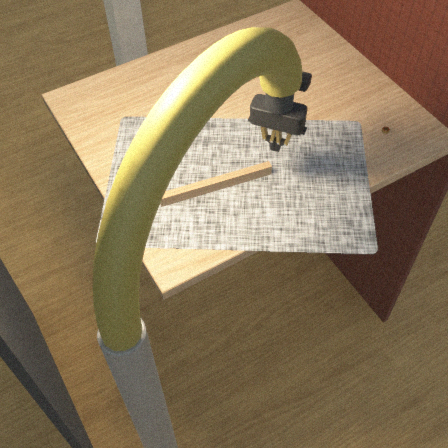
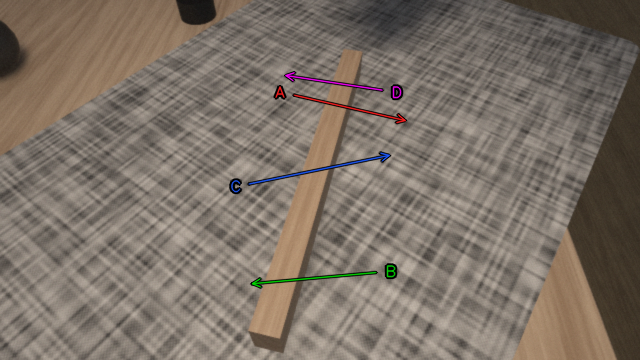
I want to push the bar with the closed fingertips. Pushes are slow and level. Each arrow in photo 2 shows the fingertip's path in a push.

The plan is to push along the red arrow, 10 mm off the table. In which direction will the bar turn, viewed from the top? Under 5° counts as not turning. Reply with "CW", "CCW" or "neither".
CW
